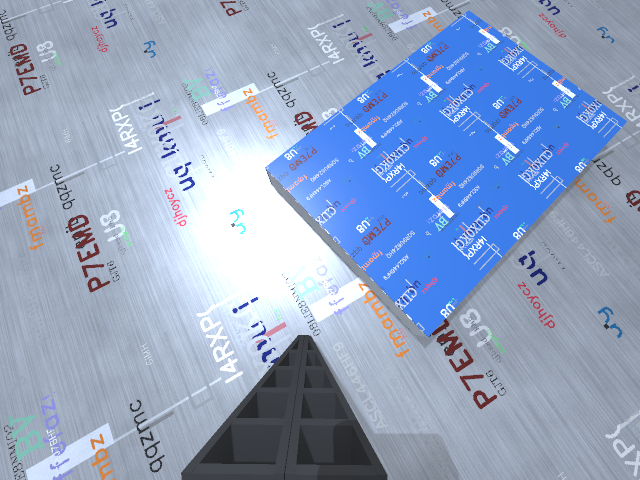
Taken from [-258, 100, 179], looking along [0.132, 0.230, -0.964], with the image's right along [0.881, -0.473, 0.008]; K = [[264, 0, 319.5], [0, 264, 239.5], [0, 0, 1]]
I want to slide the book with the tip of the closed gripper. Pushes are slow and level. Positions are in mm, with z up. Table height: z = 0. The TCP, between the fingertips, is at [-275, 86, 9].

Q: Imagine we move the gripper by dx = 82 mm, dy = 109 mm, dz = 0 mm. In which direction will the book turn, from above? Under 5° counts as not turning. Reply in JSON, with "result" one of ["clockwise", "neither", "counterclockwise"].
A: {"result": "clockwise"}

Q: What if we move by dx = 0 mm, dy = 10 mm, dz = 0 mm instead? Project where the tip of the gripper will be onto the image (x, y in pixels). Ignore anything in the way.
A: [297, 333]
